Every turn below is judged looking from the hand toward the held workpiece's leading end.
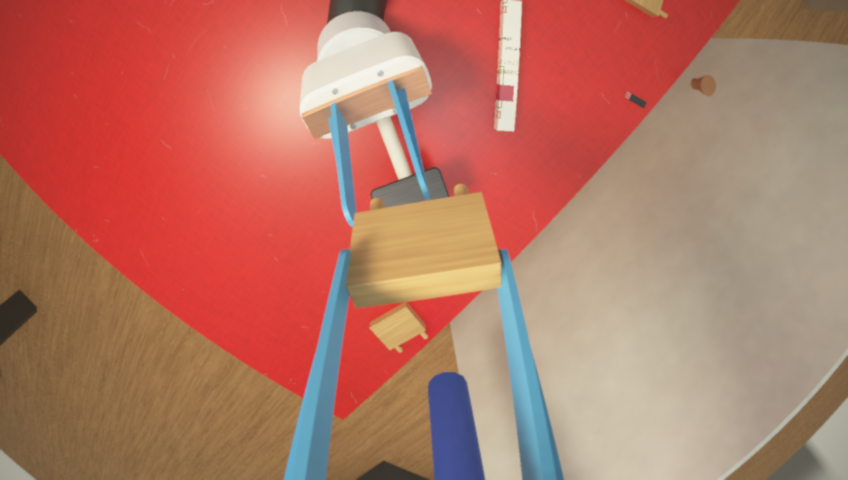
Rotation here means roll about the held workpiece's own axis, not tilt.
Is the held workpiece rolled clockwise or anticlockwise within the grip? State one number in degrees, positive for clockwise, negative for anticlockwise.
-10

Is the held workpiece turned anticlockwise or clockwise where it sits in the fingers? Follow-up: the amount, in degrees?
anticlockwise, 10 deg
